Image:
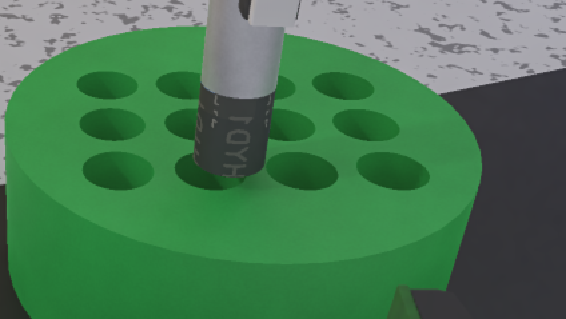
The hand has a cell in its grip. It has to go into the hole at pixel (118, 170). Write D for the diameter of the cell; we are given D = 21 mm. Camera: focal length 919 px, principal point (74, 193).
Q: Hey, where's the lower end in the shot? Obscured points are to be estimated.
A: (228, 159)
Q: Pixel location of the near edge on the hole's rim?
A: (114, 189)
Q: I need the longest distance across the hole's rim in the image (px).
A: 72 px
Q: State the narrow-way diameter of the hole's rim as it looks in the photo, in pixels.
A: 38 px
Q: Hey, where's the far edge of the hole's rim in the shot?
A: (121, 151)
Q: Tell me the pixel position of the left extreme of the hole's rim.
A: (82, 167)
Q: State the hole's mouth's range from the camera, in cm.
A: 27.4 cm
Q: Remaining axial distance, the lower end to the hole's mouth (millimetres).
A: 4.9 mm
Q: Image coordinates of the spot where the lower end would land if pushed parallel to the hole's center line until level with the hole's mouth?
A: (226, 174)
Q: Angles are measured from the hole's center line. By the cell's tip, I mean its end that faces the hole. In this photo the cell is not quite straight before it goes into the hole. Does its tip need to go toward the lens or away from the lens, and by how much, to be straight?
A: Away from the lens, 2°
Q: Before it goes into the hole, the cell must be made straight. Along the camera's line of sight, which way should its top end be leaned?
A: Toward the camera
